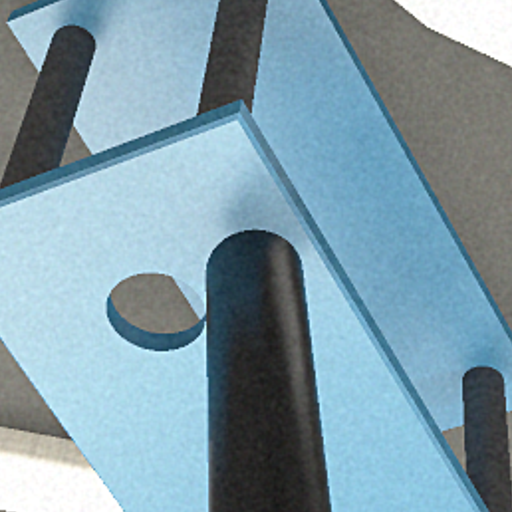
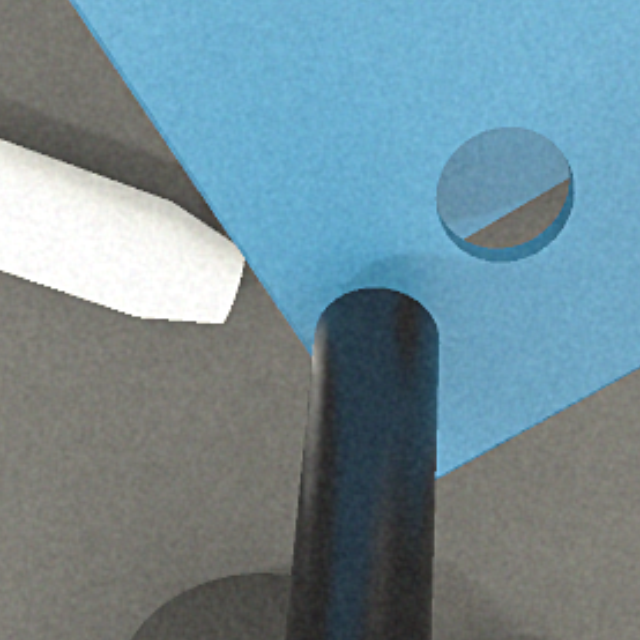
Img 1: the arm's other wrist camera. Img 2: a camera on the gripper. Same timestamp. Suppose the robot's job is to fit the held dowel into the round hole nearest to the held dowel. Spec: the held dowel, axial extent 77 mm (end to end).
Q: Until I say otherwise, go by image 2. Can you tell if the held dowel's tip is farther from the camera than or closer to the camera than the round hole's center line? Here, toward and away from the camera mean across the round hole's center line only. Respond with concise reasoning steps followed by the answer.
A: Image 2: tip at (376, 340), round hole at (505, 196)
Image 1: tip at (254, 272), round hole at (156, 312)
Let g be the gap along the axis, d the offset away from image 2's camera, and s the offset to the right in image 2
s ≈ -10.5 mm
In image 2 it looks 6.1 mm out along the axis: 0.39 g + 0.92 d + 0.09 s = 6.1
In image 1 it looks -4.9 mm out along the axis: 0.68 g - 0.69 d + 0.25 s = -4.9
Solving: g = 3.1 mm, d = 6.3 mm
Answer: Farther

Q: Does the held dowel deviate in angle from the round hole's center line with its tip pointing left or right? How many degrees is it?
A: 8 degrees right

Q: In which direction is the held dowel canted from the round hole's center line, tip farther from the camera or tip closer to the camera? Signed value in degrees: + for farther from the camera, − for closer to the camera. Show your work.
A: Tip at (376, 340)
20 mm back along its center line: (364, 538)
If it were straight, that would be at (400, 490)
The difference has a component of 41.8 px farther from the camera
At about 14.36 px/mm, that's 41.8 / 14.36 = 2.9 mm
Its back end leans asin(2.9 / 20) = 8° that way, so its tip points closer to the camera
Answer: -8

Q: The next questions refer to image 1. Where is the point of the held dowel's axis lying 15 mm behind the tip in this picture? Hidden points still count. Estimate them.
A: (260, 374)

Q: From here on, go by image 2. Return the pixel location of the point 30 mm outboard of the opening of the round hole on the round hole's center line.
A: (572, 410)

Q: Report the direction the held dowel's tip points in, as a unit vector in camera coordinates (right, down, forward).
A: [0.03, -0.75, 0.66]

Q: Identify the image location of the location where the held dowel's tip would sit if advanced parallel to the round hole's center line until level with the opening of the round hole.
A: (373, 320)

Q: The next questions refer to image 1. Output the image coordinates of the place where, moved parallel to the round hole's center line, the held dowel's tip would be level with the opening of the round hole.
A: (257, 249)

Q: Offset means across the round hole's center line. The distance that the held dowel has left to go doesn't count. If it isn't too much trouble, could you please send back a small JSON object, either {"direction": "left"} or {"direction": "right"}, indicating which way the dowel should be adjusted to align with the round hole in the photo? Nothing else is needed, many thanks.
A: {"direction": "left"}

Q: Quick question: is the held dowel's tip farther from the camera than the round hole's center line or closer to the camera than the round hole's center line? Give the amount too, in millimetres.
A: 9.3 mm closer

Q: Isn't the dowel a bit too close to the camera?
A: Yes
